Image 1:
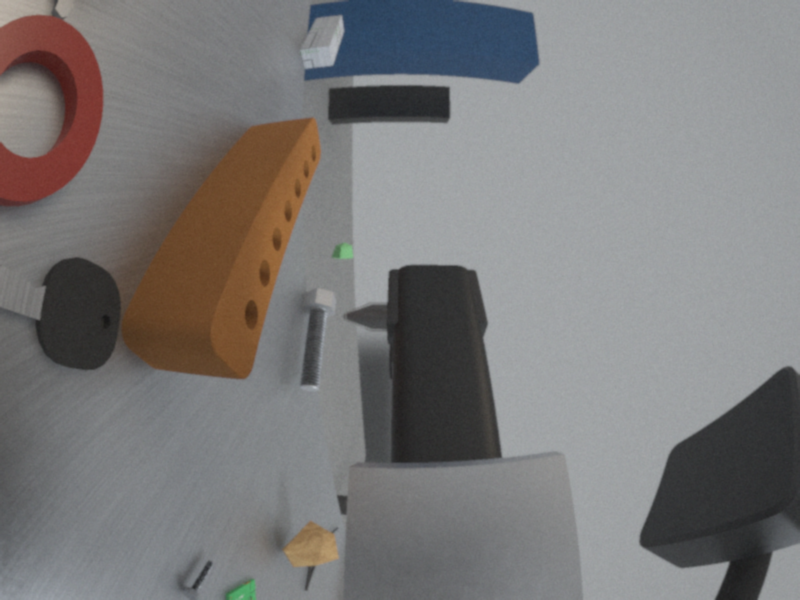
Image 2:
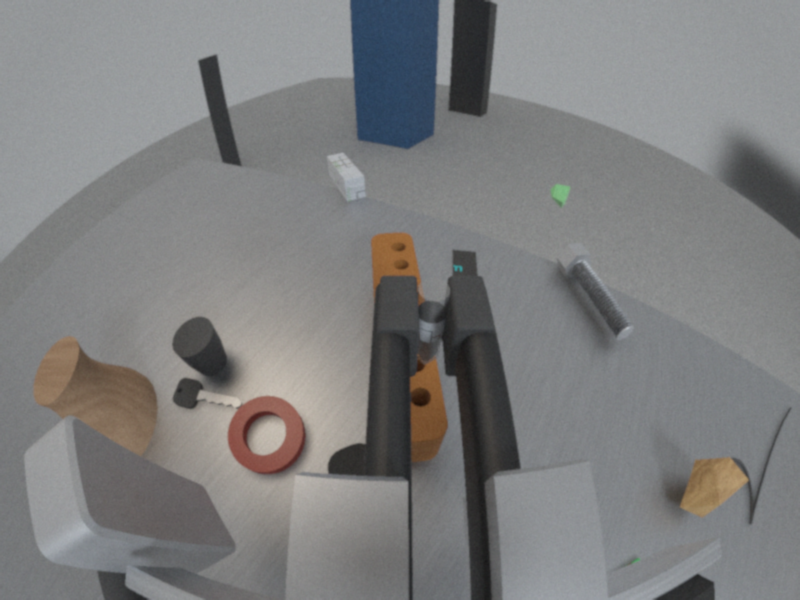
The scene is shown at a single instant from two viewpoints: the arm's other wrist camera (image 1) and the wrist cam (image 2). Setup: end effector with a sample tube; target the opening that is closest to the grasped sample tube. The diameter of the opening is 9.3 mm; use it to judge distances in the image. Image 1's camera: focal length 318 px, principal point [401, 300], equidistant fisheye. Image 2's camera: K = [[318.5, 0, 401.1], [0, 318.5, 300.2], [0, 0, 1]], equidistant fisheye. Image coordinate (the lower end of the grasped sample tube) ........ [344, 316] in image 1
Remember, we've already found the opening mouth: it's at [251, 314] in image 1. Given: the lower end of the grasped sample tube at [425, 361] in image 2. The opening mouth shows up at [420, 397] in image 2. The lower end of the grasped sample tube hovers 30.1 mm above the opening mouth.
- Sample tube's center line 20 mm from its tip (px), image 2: [429, 327]
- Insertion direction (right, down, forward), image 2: [0.00, 0.67, 0.74]
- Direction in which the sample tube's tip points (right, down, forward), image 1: [-1.00, 0.00, 0.00]
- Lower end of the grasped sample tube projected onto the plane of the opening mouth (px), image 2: [420, 397]
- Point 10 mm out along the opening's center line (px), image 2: [421, 386]
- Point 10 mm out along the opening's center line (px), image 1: [280, 315]
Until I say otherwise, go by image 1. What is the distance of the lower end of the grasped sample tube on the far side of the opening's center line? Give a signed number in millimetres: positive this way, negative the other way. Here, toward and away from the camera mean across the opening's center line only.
+0.1
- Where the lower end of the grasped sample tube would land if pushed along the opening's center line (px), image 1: [251, 315]
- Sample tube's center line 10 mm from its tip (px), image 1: [378, 316]
